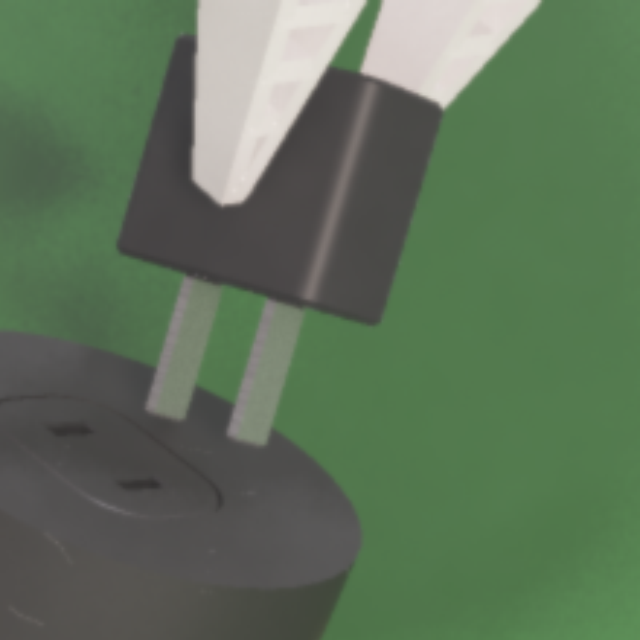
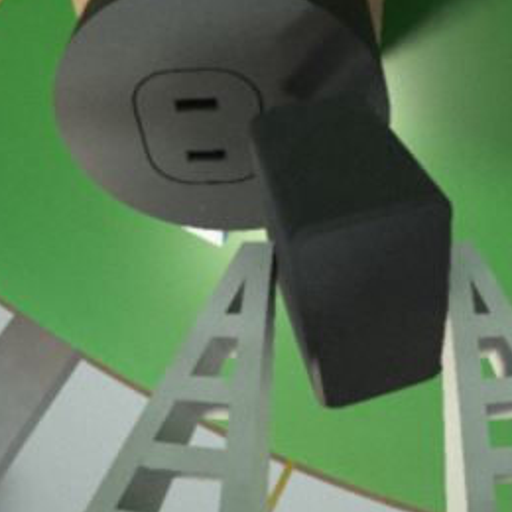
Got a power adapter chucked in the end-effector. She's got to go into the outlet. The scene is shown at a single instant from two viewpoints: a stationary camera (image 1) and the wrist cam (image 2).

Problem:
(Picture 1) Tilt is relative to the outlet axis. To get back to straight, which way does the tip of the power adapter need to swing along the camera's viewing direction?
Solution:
Away from the camera

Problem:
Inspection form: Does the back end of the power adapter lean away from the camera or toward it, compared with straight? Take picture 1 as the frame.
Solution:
The back end leans 20° away from the camera.

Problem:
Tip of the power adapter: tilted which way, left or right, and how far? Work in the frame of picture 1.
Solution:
5° to the right

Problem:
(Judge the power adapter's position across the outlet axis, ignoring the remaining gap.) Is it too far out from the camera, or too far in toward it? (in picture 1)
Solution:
Too far out from the camera, 12.6 mm.

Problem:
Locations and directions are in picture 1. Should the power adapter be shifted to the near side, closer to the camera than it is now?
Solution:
Yes

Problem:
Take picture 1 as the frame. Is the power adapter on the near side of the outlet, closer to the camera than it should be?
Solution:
No

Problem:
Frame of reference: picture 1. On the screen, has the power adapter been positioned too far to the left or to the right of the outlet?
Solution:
It has been positioned too far to the right.
